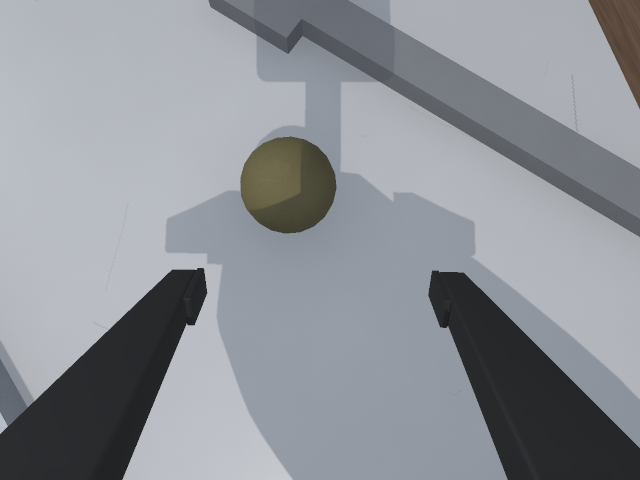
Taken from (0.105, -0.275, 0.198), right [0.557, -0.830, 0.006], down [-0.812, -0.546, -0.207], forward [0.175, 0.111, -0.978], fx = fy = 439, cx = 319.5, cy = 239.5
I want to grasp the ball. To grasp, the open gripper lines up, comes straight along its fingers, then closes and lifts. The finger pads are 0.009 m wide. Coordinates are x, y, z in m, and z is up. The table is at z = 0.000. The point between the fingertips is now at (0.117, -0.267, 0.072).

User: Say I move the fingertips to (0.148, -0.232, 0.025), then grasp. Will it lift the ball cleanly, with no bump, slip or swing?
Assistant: Yes

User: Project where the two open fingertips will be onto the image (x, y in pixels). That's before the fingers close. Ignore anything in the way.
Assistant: (213, 184) and (368, 186)

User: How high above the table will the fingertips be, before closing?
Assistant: 0.025 m

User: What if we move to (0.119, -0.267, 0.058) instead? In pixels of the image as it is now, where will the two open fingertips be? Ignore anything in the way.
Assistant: (221, 279) and (422, 281)

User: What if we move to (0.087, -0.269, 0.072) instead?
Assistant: (149, 374) and (383, 376)

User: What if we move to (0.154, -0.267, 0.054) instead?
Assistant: (284, 196) and (471, 198)

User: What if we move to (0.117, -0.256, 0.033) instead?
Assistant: (208, 276) and (379, 277)

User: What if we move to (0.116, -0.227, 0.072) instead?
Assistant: (96, 207) and (312, 209)

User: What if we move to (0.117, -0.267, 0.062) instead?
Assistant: (215, 285) and (423, 287)

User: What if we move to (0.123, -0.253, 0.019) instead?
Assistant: (220, 265) and (376, 266)
